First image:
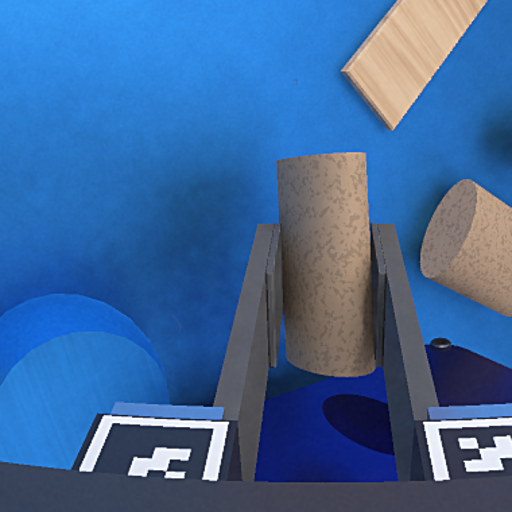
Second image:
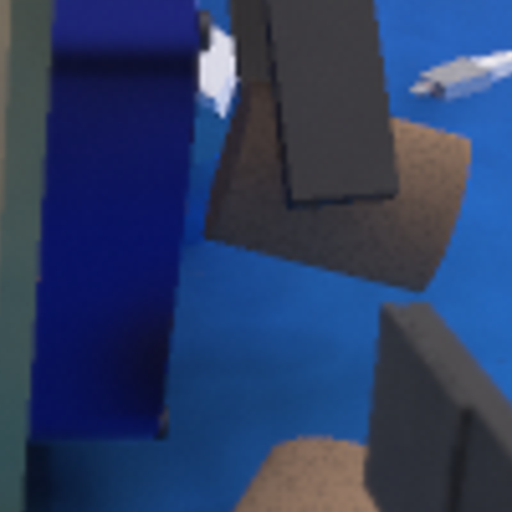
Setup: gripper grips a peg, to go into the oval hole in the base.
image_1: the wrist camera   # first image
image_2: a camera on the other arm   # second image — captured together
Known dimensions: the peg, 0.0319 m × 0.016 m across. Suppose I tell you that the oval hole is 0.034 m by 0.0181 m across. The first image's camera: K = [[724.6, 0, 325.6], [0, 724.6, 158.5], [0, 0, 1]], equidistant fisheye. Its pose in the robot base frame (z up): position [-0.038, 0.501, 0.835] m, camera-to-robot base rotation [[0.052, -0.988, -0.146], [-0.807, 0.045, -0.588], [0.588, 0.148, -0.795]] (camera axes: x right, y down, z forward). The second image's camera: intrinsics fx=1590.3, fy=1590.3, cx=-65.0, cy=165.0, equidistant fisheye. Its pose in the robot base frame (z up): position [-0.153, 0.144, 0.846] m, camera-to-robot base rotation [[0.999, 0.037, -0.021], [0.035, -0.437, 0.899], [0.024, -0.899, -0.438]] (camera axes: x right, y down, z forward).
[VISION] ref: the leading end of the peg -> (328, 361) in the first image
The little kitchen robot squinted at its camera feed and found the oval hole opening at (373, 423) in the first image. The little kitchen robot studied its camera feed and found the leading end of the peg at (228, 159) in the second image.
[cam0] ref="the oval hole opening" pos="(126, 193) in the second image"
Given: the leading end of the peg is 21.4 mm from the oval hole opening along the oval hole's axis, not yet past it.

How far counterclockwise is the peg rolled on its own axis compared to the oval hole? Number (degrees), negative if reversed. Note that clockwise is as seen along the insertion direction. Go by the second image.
-12

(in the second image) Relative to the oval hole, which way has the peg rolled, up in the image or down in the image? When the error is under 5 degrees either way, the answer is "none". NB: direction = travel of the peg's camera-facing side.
Up

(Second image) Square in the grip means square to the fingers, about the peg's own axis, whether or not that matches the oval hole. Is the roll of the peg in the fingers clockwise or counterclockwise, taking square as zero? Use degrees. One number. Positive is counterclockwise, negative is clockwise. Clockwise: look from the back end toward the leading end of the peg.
+24

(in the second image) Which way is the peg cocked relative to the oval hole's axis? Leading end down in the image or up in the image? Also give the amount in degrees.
Up, 14 degrees

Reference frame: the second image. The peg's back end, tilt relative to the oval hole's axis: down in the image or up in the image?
Down

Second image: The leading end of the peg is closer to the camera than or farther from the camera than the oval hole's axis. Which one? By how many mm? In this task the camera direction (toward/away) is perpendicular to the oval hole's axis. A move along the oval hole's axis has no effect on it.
Farther, 12 mm

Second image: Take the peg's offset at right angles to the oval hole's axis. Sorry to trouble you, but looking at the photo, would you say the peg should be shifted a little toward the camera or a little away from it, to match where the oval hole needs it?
toward
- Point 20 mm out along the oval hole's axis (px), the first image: (374, 350)
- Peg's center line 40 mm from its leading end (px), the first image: (320, 178)
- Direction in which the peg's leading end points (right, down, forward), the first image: [0.05, 1.00, -0.05]
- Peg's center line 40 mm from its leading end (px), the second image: (421, 210)
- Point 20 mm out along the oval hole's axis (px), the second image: (235, 193)
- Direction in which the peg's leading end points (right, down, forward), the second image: [-0.97, -0.24, -0.04]
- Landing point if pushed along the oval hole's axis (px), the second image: (116, 159)
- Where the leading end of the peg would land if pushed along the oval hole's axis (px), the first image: (329, 441)

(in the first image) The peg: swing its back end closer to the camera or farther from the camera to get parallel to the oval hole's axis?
Closer

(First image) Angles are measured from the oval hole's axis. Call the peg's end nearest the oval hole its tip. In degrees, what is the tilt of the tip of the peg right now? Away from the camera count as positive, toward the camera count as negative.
-14°
